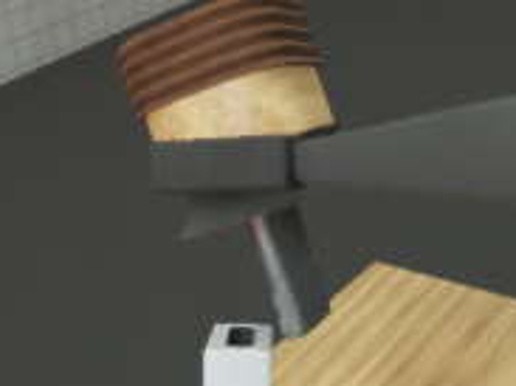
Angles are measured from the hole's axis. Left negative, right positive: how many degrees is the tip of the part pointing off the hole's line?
19.7°
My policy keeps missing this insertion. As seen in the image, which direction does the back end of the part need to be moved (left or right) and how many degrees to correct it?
Right, 19.7 degrees
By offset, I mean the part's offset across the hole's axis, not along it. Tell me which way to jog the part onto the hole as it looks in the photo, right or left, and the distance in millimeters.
Left, 12 millimeters
